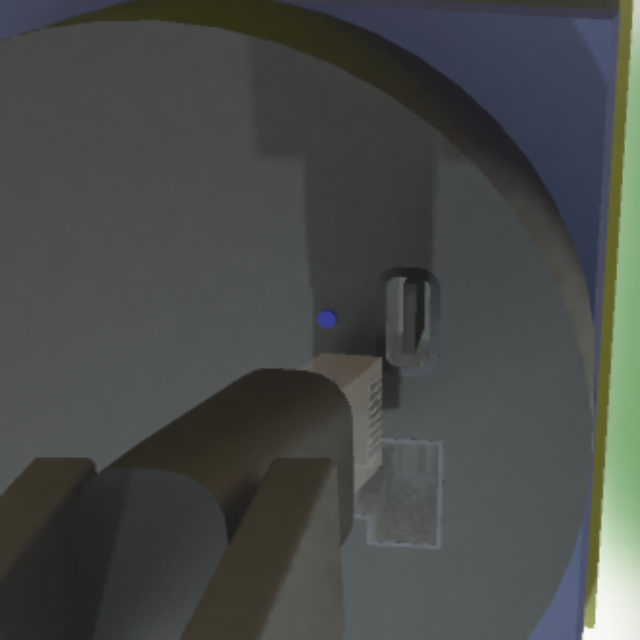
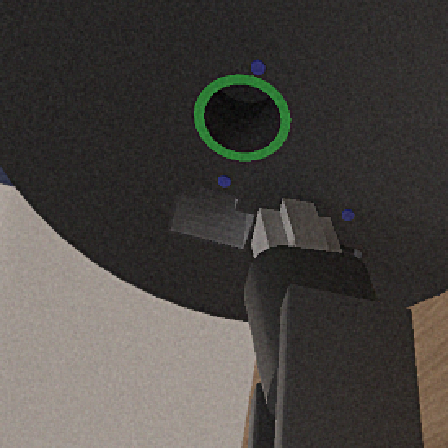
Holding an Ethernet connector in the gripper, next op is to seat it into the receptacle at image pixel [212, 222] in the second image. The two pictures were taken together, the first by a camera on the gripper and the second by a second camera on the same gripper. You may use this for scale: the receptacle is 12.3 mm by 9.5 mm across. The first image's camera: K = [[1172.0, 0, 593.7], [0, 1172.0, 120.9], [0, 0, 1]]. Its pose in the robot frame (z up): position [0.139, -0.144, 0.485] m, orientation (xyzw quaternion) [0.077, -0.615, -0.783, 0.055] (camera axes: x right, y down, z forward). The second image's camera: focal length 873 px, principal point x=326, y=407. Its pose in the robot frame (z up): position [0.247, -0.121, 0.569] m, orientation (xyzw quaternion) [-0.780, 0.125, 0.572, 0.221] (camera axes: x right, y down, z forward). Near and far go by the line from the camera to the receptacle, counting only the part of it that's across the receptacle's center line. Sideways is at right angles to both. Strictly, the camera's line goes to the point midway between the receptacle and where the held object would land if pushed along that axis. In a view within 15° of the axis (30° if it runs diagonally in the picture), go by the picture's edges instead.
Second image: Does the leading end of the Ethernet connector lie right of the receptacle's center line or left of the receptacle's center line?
Right
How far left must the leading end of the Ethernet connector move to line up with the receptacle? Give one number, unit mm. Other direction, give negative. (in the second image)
13
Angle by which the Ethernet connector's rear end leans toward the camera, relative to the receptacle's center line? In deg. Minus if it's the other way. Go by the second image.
8.5
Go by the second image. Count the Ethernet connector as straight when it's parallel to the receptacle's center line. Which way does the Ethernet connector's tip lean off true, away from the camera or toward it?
Away
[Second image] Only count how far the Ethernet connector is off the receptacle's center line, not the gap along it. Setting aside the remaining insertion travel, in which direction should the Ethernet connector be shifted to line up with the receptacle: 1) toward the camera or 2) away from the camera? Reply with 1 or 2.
2
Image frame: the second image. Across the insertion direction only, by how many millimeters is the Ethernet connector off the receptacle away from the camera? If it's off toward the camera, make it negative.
-3 mm
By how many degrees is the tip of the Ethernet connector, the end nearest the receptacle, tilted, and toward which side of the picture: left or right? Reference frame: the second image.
9.2° to the left
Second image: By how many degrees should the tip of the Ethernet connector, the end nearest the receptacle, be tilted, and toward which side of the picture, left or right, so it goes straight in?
9.2° to the right
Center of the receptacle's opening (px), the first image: x=404, y=493
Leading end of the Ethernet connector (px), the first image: x=353, y=407
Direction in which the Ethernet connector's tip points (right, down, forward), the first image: [0.18, -0.09, 0.98]
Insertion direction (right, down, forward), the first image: [0.01, -0.23, 0.97]
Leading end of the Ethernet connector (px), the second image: x=290, y=230
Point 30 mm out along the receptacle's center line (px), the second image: x=195, y=357
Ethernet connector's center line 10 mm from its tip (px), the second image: x=300, y=264
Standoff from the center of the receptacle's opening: 3 mm
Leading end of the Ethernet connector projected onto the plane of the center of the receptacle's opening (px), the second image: x=290, y=217
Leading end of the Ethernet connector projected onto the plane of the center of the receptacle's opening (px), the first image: x=359, y=393
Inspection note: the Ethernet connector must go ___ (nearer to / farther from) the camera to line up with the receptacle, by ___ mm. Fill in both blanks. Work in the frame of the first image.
Farther from, 10 mm
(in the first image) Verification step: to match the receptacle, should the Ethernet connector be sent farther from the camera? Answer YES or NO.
YES
